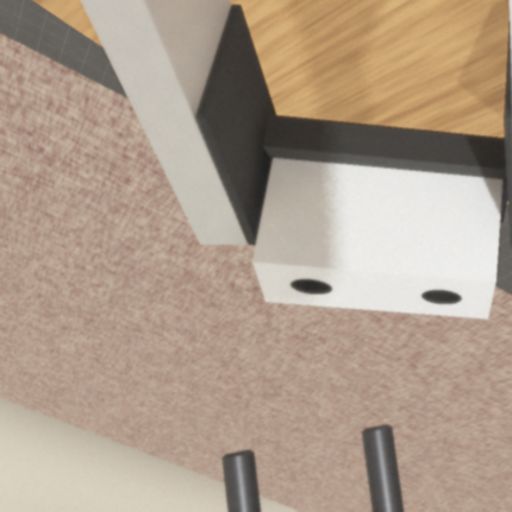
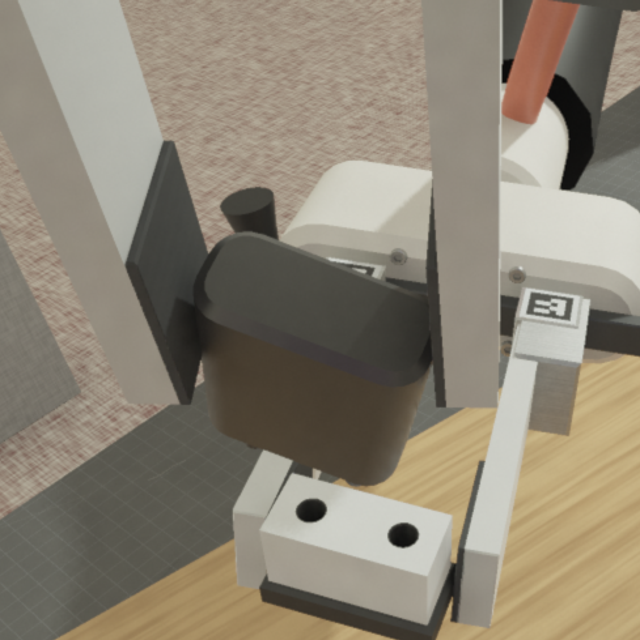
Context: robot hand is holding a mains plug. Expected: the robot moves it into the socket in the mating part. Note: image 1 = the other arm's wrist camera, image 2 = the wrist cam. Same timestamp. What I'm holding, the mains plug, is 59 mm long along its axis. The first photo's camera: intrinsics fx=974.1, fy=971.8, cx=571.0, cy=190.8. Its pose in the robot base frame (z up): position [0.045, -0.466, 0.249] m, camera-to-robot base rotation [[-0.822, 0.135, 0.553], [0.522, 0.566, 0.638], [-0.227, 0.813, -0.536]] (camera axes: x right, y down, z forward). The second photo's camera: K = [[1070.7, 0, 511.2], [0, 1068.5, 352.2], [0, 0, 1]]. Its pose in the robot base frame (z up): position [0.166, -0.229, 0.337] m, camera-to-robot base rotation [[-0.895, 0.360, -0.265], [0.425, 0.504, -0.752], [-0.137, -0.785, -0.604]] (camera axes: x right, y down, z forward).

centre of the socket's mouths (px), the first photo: (377, 292)
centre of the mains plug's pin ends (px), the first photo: (307, 438)
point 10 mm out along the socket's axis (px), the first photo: (368, 356)
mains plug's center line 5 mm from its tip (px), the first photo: (312, 475)
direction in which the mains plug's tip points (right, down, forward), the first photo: [-0.17, -0.97, 0.16]
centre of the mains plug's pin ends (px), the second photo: (305, 457)
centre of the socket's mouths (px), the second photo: (357, 522)
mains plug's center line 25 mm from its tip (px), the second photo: (310, 404)
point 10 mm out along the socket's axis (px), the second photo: (354, 490)
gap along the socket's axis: 21.2 mm
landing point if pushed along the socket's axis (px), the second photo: (314, 529)
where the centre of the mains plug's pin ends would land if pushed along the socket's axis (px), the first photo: (329, 298)
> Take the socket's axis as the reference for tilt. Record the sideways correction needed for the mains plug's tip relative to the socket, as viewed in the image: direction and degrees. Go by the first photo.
Right, 15°
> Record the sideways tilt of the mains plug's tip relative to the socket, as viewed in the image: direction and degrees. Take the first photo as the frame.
Left, 15°
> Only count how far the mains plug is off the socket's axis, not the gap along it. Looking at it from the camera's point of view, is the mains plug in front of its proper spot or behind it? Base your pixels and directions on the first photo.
behind
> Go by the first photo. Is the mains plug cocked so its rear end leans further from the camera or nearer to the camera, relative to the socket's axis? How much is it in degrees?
16 deg further
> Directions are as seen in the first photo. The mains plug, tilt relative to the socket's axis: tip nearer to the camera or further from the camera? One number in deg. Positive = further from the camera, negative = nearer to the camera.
-16
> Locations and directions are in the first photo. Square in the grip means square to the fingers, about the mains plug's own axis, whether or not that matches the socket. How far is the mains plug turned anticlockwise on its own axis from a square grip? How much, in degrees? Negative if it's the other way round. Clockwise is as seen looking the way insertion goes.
-17
